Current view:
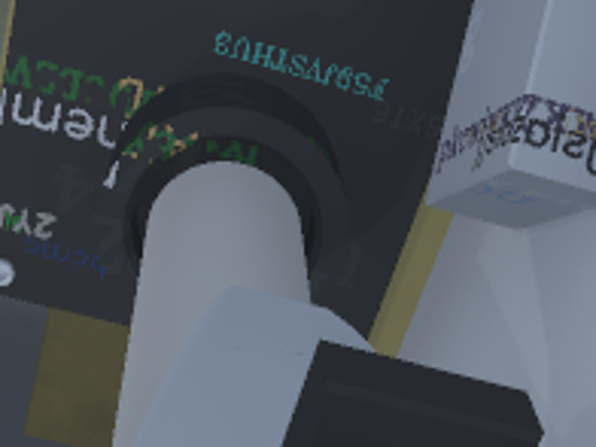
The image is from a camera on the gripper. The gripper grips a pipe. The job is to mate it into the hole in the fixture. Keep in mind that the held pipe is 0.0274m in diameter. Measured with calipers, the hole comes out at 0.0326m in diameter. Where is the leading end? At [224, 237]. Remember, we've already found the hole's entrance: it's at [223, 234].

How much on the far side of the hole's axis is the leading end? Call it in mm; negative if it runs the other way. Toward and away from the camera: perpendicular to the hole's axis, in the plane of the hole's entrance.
0
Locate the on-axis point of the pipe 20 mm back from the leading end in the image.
[223, 285]
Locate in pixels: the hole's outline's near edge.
[224, 143]
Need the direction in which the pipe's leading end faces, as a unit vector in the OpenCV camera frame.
[-0.01, -0.56, 0.83]
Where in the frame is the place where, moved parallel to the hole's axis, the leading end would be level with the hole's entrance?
[224, 236]
